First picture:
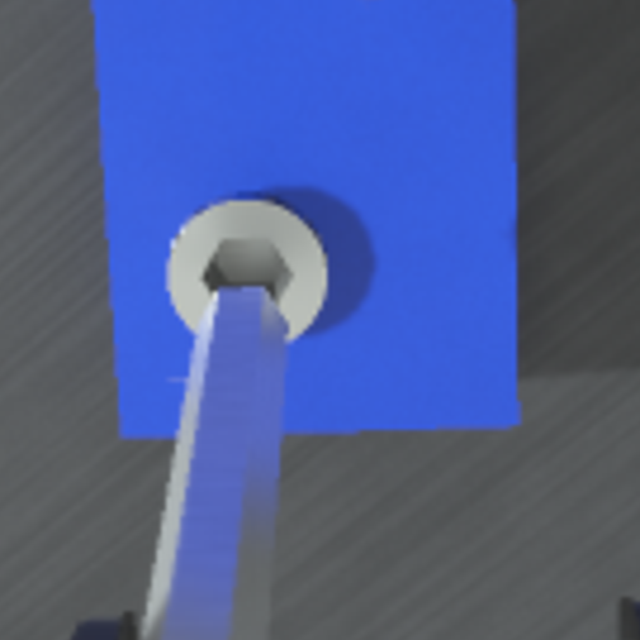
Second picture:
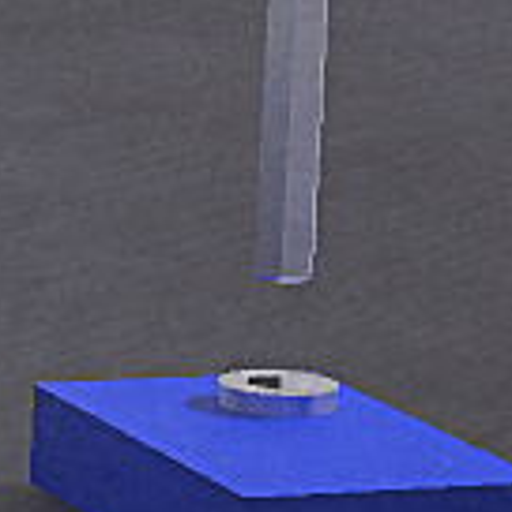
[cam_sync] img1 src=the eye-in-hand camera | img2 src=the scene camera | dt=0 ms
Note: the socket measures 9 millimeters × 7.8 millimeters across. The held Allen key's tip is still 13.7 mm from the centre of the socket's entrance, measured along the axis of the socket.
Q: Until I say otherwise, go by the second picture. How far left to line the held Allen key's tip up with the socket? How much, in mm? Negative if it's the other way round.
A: 0
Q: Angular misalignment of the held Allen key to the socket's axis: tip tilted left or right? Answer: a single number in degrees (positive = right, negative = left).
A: 0
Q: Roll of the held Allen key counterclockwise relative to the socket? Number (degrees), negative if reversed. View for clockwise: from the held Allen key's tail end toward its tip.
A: 0
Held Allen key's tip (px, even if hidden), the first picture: (243, 323)
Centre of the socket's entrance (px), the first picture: (247, 276)
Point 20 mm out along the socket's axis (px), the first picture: (238, 345)
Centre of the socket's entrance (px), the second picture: (278, 382)
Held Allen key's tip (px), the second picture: (282, 276)
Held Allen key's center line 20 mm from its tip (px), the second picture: (291, 121)
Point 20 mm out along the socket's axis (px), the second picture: (287, 228)
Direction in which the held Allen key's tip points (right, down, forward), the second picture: [-0.05, 0.98, 0.18]
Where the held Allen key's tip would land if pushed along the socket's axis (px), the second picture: (276, 382)
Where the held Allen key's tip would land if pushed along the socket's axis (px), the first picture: (249, 278)
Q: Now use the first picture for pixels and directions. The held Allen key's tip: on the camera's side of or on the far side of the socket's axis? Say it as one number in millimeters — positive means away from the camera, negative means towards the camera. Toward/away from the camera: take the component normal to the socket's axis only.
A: 0
